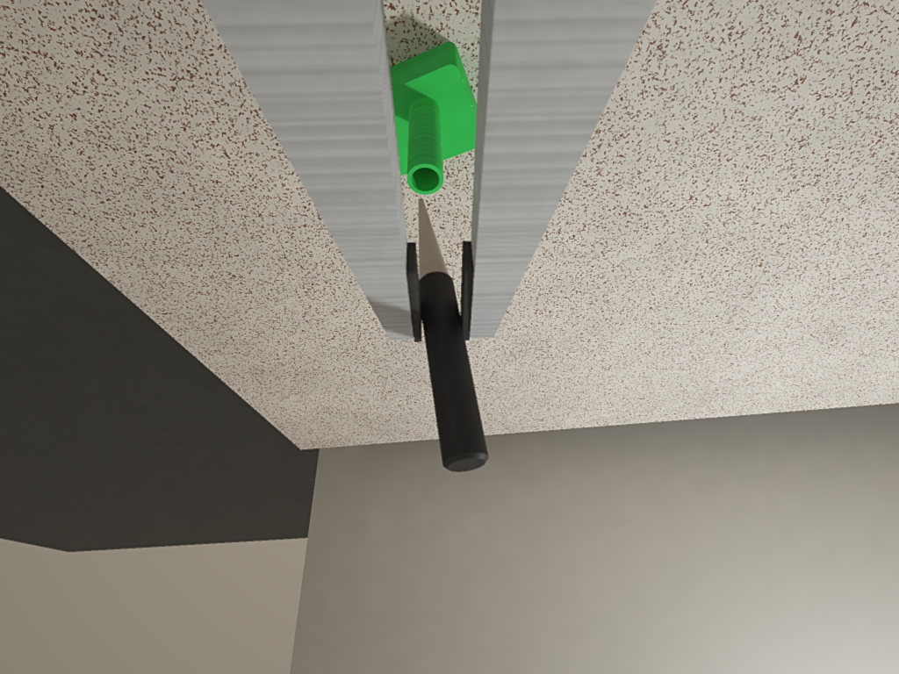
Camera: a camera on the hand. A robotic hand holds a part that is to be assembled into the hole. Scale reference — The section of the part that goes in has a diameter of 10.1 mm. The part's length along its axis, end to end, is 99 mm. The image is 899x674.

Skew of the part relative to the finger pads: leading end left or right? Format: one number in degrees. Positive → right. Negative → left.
-7
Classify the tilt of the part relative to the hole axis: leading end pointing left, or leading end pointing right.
left
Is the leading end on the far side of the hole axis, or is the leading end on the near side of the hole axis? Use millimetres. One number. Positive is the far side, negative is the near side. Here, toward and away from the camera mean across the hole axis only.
1.7
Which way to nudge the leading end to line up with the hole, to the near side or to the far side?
near side
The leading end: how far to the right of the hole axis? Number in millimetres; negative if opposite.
-1.6
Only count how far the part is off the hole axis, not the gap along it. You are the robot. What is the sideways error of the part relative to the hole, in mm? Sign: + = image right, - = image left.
-1.6 mm
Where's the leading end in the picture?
(420, 200)
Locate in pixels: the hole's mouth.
(425, 179)
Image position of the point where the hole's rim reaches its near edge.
(425, 167)
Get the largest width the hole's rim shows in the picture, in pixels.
28 px
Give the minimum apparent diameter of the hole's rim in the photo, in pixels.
24 px
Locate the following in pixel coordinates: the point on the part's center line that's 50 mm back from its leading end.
(439, 307)
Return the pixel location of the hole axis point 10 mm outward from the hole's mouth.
(425, 197)
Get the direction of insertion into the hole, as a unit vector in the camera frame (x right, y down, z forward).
[-0.03, -0.82, 0.56]
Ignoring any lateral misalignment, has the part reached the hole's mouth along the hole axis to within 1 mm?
no
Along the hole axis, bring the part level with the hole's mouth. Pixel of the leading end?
(421, 183)
